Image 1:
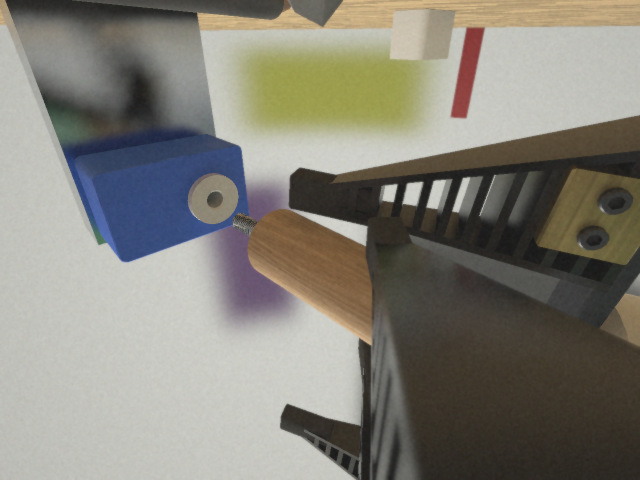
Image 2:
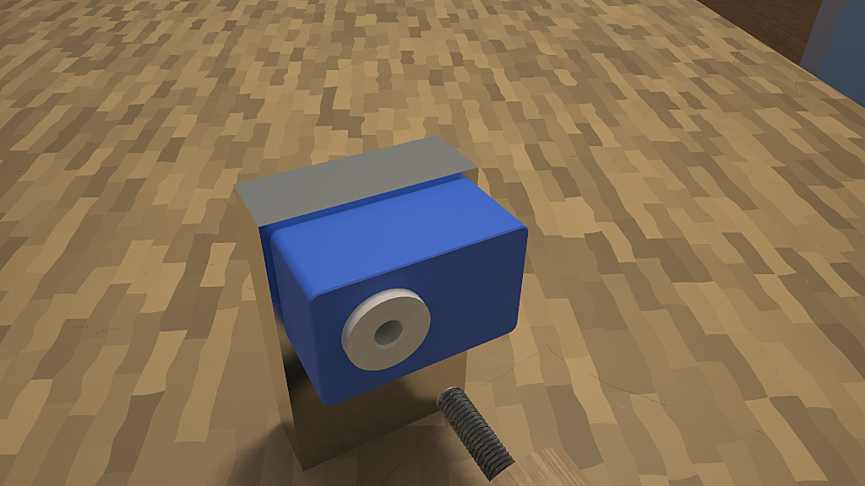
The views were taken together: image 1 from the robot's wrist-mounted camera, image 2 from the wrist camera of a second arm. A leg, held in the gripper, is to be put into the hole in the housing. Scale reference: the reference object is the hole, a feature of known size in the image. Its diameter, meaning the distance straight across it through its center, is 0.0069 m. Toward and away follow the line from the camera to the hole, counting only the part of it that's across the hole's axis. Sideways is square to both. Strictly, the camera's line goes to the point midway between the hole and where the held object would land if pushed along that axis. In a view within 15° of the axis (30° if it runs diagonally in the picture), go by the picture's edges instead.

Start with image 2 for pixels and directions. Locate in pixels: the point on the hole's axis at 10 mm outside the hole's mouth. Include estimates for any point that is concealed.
(411, 364)
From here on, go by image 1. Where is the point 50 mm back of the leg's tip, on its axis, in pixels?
(338, 276)
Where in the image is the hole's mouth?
(215, 200)
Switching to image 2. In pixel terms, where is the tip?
(448, 396)
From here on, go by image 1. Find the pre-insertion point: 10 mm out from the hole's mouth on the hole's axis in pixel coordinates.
(228, 207)
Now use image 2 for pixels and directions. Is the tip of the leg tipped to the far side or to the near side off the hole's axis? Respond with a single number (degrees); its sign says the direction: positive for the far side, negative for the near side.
-2
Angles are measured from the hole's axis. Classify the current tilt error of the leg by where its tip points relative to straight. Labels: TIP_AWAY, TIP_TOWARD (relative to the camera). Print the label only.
TIP_TOWARD
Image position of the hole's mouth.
(390, 334)
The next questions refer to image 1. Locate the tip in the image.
(239, 220)
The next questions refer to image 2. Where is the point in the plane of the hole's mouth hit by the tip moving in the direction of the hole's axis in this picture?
(399, 329)
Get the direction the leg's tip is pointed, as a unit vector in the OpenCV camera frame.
[-0.49, -0.55, 0.68]
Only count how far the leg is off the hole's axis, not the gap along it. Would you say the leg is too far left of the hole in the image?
No
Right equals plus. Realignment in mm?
-2.3 mm
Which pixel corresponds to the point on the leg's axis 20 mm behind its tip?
(507, 478)
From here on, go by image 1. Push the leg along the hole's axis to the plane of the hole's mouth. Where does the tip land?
(210, 202)
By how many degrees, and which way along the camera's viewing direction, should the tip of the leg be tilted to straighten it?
2° toward the camera
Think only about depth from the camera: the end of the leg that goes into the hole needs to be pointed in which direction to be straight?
Toward the camera
